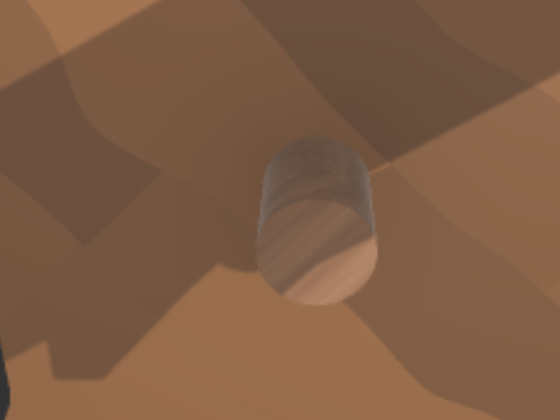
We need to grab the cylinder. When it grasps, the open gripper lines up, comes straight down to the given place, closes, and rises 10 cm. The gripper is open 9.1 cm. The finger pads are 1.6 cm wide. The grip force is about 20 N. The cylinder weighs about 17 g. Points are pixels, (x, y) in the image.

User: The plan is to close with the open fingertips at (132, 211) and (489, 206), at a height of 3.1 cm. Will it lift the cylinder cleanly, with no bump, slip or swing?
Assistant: Yes.
